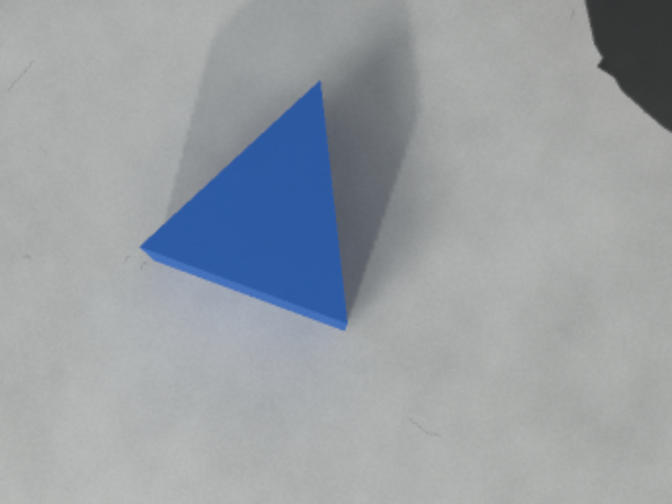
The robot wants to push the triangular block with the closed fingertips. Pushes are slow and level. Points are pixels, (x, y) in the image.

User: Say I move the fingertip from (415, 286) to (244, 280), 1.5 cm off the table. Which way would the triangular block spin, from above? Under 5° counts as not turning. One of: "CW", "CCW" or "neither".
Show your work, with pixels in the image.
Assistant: In the image, it goes mostly left.
The center of mass is at (271, 224).
The push's line passes below the center of mass.
Pushing left, below the center of mass, turns it clockwise.
Answer: CW
